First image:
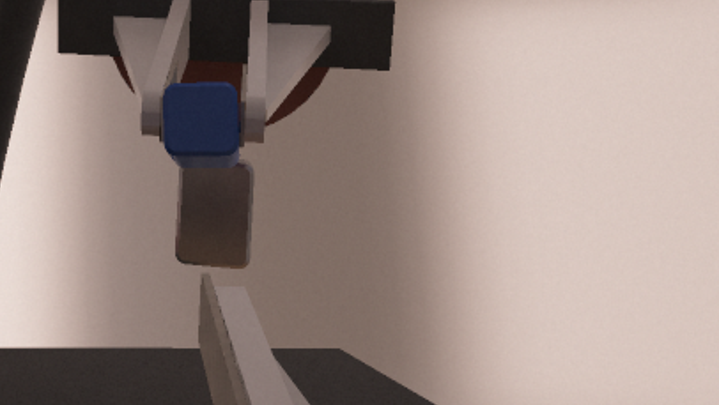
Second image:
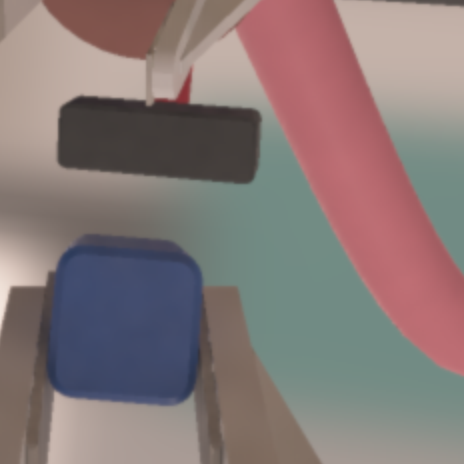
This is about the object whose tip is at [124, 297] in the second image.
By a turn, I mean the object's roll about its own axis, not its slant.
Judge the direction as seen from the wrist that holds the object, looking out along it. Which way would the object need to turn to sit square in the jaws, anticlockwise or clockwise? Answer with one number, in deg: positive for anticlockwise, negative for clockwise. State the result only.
+4.6
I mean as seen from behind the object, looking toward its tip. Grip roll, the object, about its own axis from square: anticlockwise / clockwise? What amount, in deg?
Clockwise, 4.6°
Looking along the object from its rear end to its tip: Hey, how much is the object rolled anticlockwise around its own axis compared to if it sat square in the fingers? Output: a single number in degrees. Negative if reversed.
-4.6
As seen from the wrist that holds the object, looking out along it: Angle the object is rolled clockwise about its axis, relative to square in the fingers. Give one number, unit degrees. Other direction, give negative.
+4.6
